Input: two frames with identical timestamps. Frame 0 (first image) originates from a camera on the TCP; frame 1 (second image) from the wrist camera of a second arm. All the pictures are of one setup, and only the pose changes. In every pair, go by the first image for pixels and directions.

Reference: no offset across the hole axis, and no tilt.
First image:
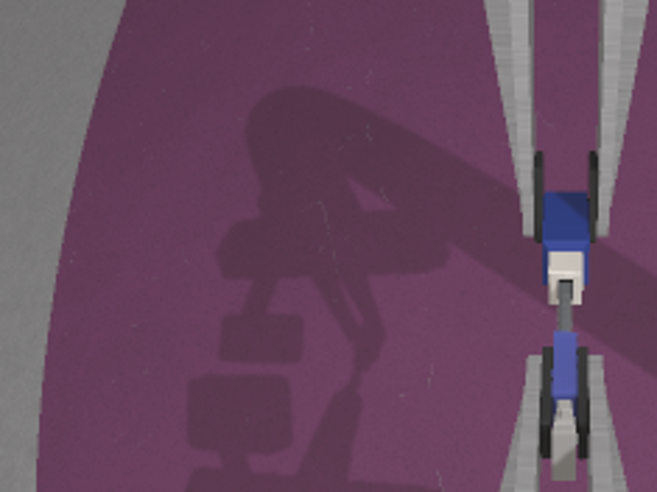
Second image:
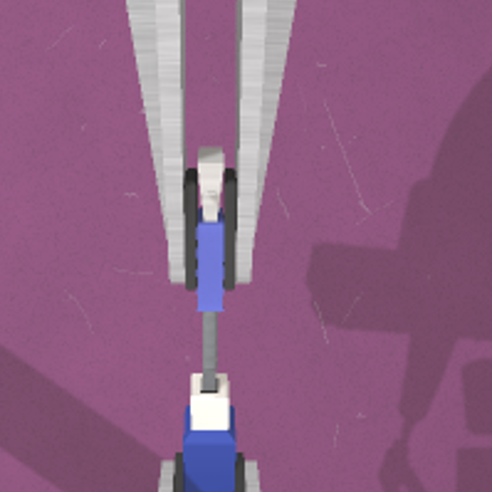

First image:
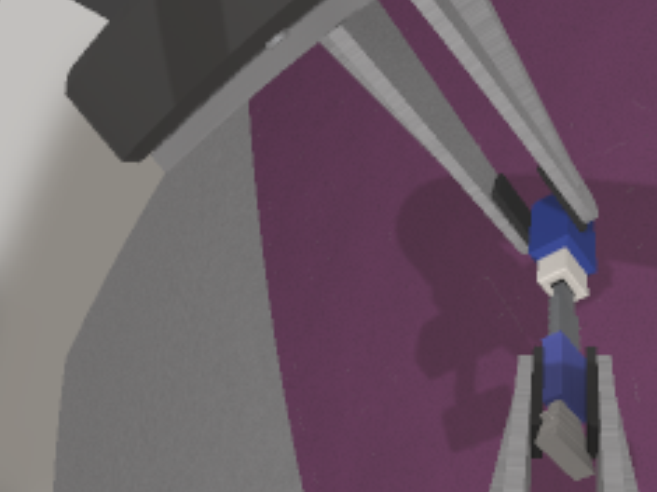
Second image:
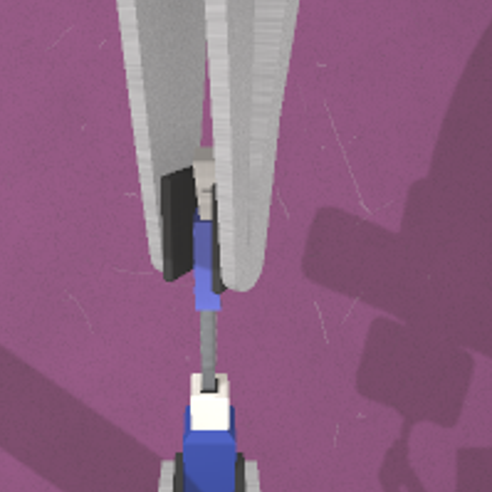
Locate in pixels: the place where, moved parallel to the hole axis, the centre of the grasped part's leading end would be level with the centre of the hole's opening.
[563, 289]
